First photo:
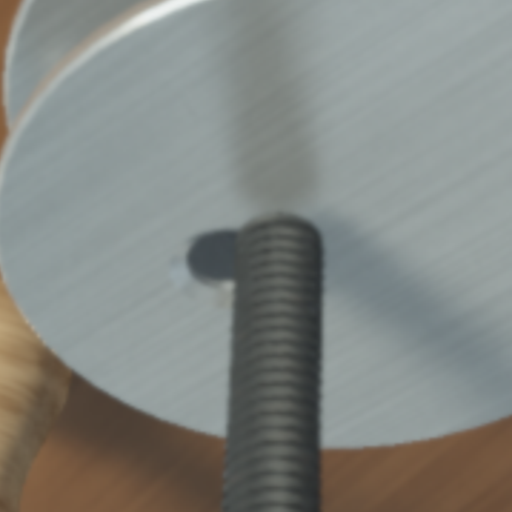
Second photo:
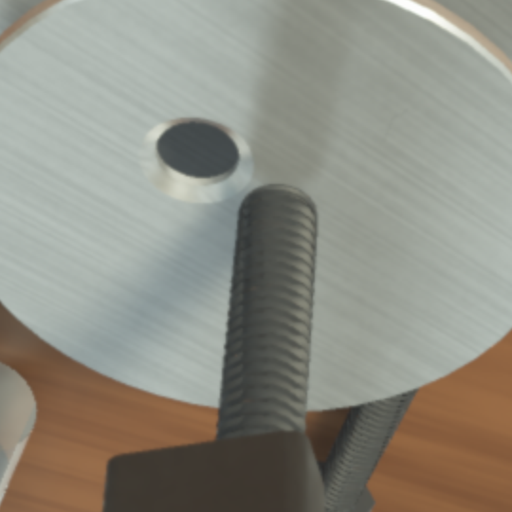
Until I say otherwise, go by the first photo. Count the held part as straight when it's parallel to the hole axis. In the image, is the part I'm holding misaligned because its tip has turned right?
Yes

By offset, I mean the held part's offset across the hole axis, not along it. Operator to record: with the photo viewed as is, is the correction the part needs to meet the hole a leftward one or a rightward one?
Leftward

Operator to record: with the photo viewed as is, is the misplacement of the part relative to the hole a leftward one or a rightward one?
Rightward

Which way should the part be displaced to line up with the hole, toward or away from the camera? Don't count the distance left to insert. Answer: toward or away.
away

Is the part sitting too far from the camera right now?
No

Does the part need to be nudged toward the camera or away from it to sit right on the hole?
Away from it
